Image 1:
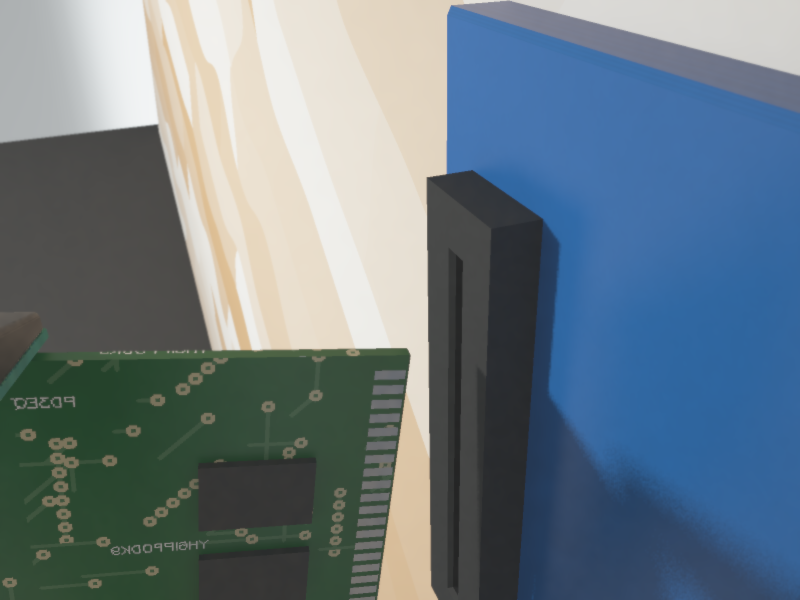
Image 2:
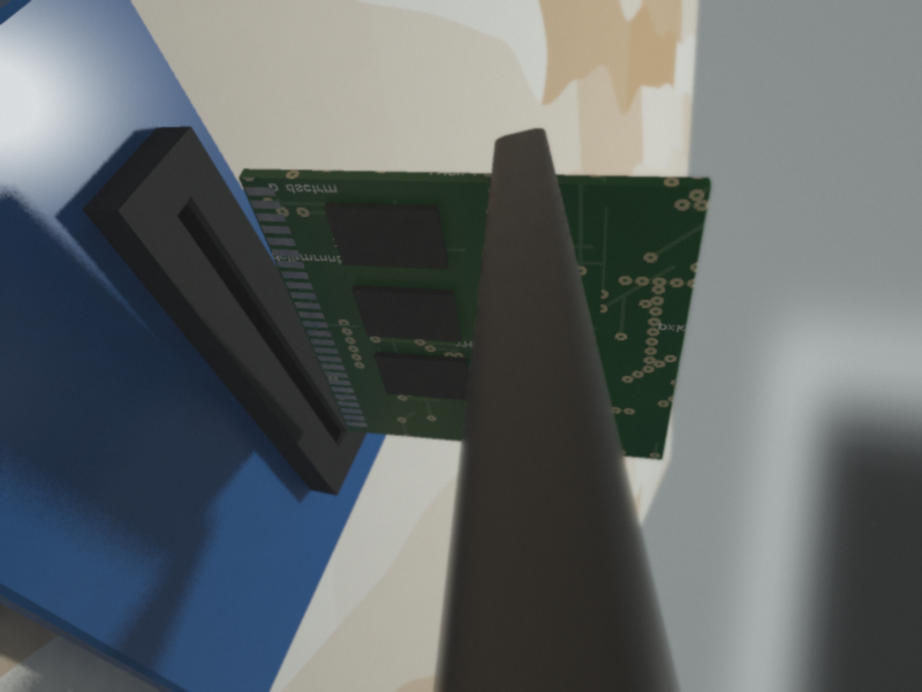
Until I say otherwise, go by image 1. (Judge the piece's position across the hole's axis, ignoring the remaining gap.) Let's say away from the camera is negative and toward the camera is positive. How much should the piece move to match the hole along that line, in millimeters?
+4.3 mm

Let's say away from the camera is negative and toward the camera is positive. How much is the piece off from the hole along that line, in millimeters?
-4.3 mm

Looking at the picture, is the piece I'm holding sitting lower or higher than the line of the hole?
lower

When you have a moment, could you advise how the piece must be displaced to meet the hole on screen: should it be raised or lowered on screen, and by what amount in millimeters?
Raised, 7.6 mm

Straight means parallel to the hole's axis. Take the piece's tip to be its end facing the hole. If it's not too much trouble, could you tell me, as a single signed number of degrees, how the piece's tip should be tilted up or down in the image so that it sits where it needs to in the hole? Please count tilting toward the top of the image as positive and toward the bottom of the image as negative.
+12°

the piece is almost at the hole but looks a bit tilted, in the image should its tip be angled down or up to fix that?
its tip should be angled up.
